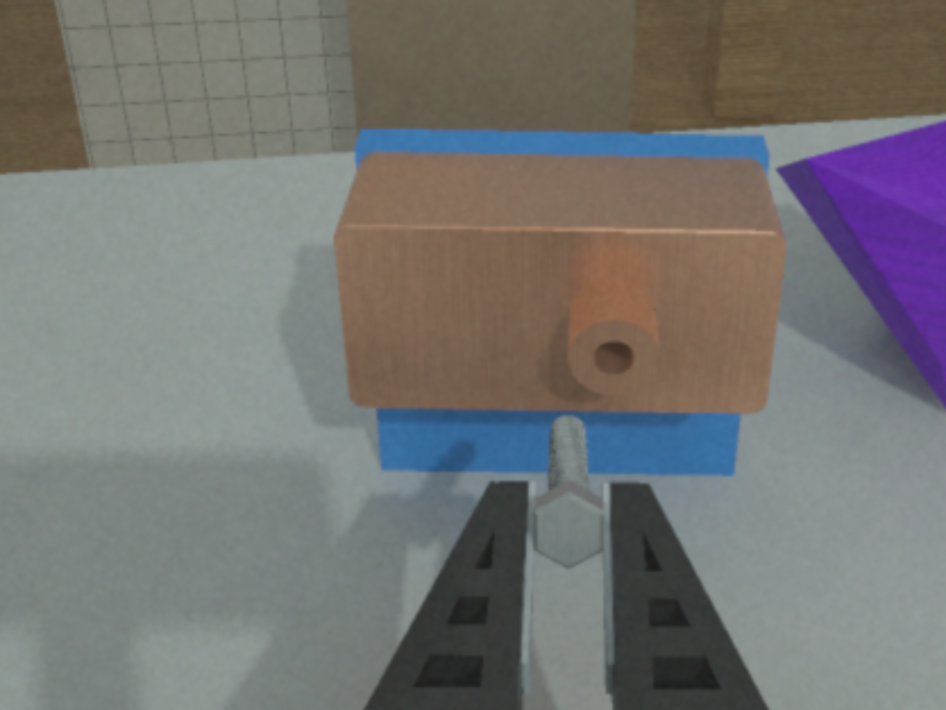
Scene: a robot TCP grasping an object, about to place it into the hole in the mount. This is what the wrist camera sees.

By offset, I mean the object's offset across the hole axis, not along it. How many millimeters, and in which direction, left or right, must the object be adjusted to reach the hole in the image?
6.8 mm, right
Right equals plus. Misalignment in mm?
-6.8 mm
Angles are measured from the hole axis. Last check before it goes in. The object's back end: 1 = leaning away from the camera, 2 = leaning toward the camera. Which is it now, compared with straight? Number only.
2
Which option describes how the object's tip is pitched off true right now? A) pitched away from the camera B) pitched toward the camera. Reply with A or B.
A
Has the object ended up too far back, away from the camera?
Yes
